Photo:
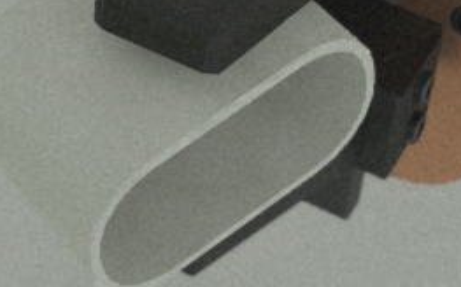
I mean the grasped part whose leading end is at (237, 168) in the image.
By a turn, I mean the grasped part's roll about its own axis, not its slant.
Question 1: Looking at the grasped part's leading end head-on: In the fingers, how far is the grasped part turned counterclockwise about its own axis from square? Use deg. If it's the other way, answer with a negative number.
14
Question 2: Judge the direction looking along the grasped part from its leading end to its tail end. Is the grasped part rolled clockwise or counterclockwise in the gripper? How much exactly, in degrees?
14° counterclockwise
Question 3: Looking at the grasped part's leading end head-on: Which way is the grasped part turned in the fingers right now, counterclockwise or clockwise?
counterclockwise
